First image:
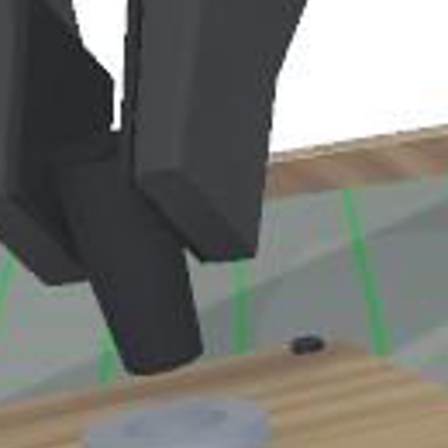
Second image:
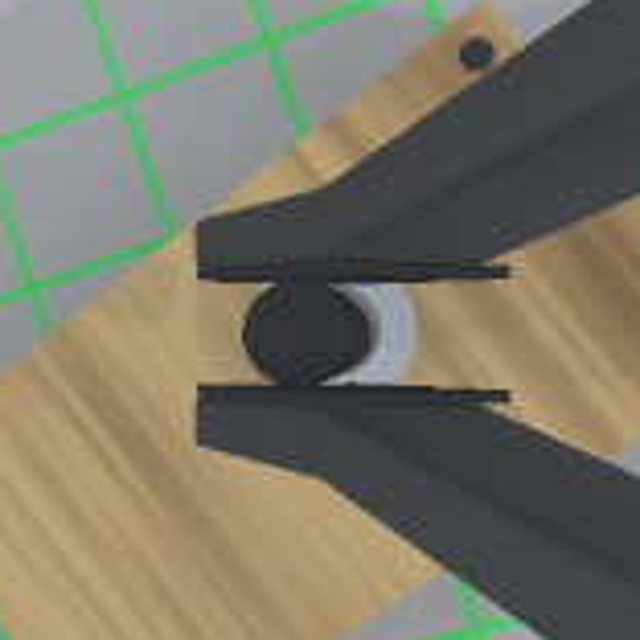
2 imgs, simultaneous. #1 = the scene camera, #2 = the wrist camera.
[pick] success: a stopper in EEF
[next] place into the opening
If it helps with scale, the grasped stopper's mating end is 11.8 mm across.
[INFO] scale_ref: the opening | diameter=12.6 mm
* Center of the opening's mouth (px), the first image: (173, 423)
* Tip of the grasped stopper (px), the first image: (164, 358)
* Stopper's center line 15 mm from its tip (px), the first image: (129, 240)
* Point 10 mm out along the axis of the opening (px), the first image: (160, 341)
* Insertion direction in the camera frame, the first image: [0.12, 0.94, 0.32]
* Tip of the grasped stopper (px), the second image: (334, 333)
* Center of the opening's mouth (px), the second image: (332, 330)
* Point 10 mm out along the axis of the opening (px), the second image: (331, 334)
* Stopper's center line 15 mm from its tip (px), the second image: (314, 333)
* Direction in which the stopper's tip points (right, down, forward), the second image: [0.40, 0.01, 0.92]
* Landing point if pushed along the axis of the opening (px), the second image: (335, 329)
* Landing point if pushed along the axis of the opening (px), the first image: (174, 422)
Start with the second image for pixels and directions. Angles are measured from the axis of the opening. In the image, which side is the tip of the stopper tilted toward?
Right
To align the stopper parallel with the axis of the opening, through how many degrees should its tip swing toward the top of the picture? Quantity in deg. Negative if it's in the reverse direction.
3.6
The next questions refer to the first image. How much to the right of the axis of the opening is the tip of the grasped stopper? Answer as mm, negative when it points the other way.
0
